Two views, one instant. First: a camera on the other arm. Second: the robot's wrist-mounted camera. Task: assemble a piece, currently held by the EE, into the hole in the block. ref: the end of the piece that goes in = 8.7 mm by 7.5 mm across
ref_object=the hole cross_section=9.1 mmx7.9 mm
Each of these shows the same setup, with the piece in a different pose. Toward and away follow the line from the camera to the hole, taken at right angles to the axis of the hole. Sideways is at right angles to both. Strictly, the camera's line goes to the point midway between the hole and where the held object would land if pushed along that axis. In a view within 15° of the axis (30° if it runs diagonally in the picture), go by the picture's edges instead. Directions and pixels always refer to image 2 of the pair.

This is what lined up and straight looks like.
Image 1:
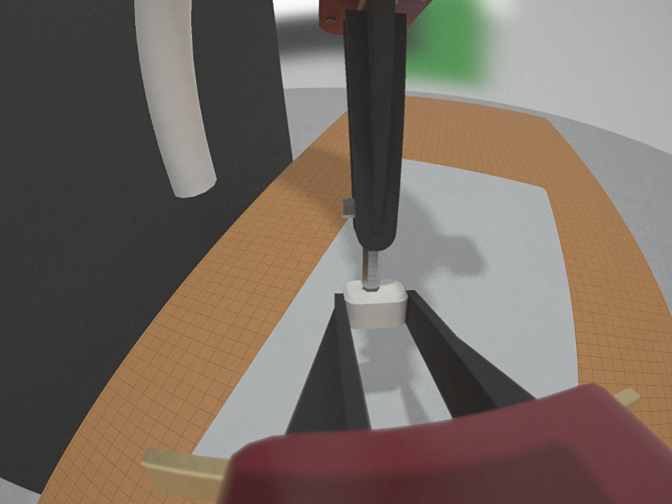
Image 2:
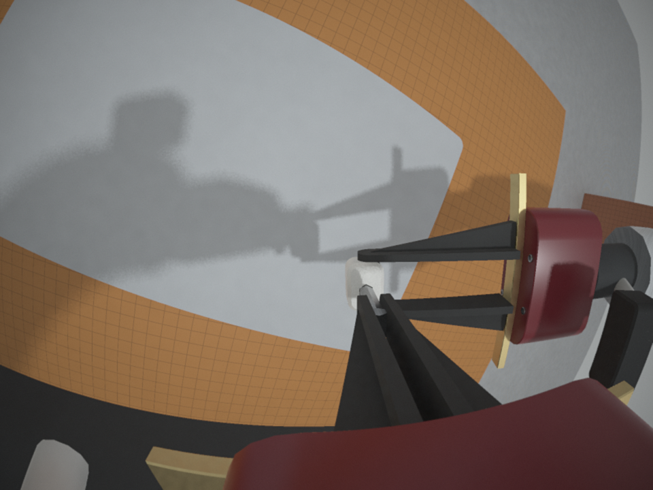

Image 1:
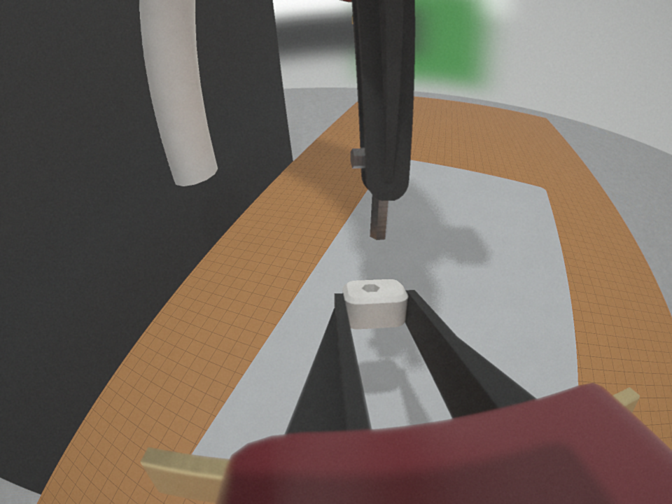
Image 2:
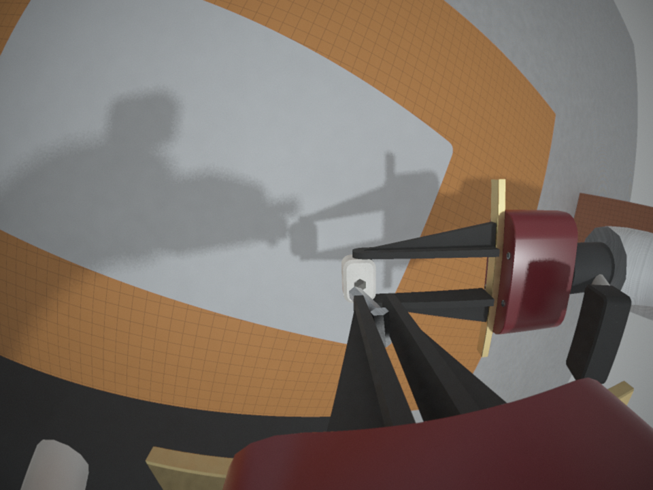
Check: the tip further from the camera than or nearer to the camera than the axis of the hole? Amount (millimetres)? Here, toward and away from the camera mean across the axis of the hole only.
Nearer, 6 mm

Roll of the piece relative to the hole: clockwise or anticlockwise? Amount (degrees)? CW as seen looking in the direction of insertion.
Anticlockwise, 7 degrees
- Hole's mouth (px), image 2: x=359, y=285

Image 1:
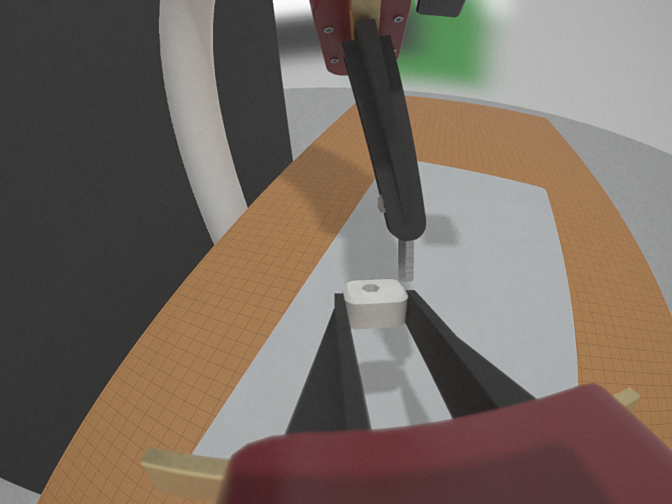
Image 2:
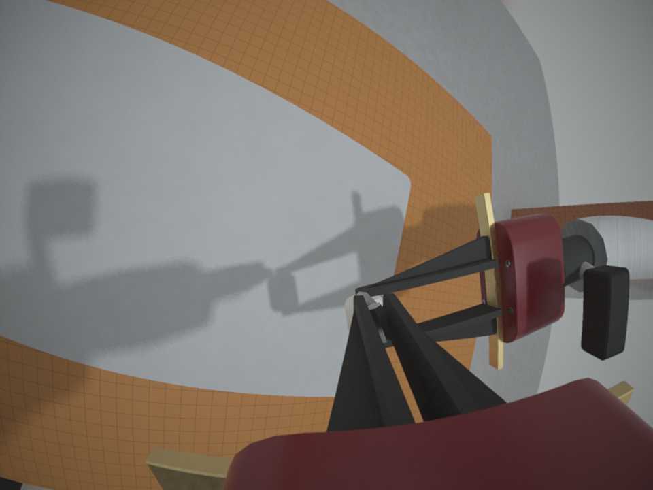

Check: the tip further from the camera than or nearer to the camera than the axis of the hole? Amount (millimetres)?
Nearer, 15 mm

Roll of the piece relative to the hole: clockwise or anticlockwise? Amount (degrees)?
Anticlockwise, 12 degrees
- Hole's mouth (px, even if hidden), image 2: x=372, y=325
